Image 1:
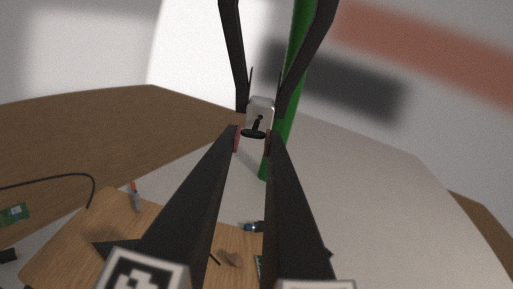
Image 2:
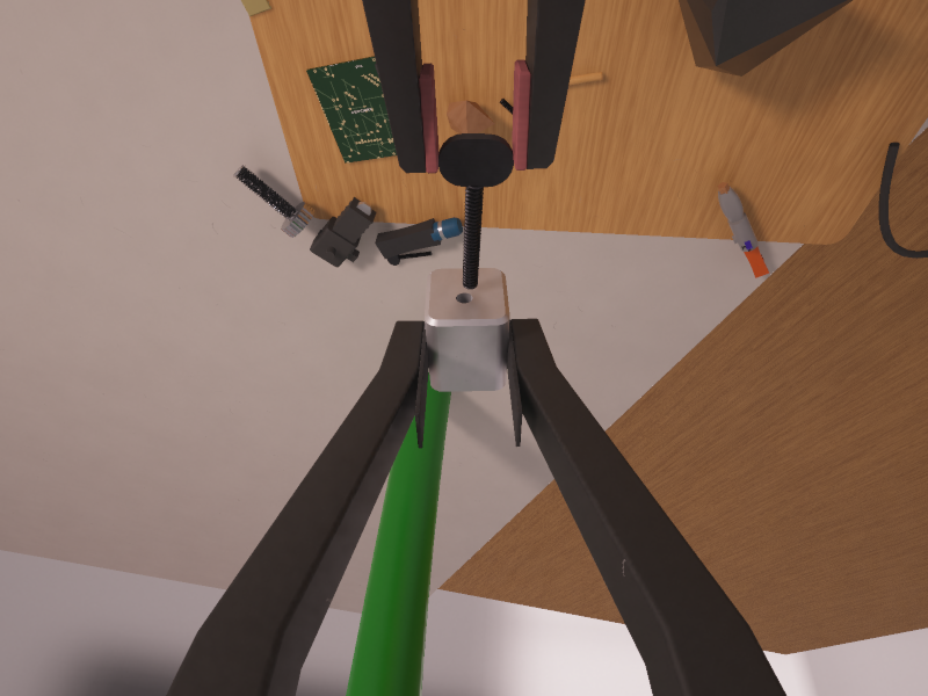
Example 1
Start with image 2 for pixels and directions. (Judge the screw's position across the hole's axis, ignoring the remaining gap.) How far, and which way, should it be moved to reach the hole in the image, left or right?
1.5 mm left
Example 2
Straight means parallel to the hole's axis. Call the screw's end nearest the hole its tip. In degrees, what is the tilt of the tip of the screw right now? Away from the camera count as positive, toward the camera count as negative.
+7°
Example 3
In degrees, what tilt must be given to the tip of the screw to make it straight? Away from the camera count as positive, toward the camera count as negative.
-7°
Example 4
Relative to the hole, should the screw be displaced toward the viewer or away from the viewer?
Toward the viewer
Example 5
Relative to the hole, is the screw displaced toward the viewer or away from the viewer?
Away from the viewer
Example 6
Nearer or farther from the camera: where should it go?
nearer
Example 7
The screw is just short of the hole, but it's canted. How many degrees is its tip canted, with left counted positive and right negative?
+2°
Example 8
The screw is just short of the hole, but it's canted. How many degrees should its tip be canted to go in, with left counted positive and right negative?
-2°
